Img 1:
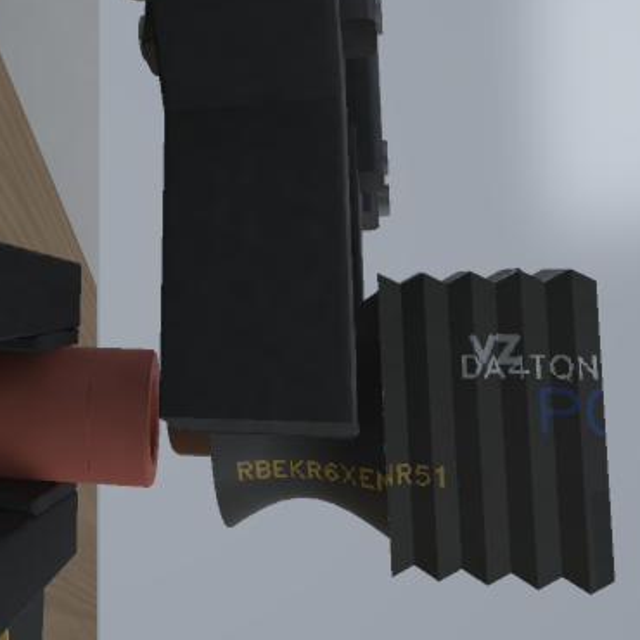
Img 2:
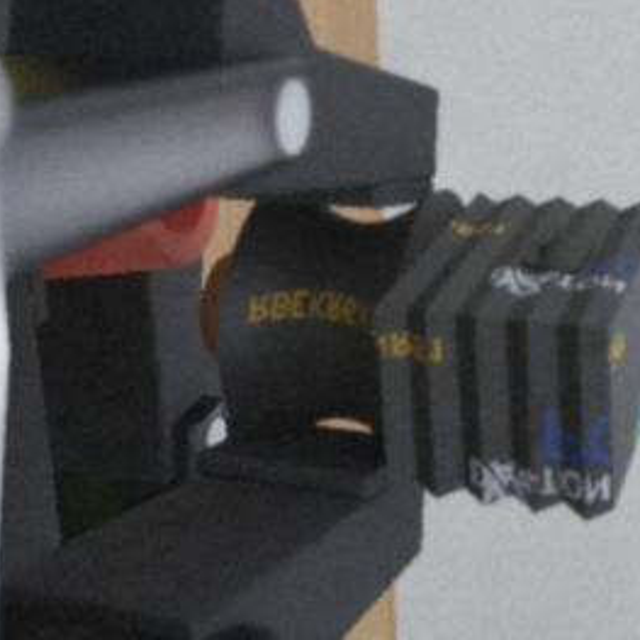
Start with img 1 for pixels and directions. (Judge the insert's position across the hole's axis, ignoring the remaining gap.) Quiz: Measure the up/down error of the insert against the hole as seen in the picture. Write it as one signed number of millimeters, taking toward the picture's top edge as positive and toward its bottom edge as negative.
+1 mm
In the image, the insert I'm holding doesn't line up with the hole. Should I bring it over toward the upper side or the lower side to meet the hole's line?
lower
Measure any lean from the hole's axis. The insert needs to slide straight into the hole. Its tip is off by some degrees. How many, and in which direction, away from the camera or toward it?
9 degrees, away from the camera.
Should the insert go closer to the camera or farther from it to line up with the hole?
Farther
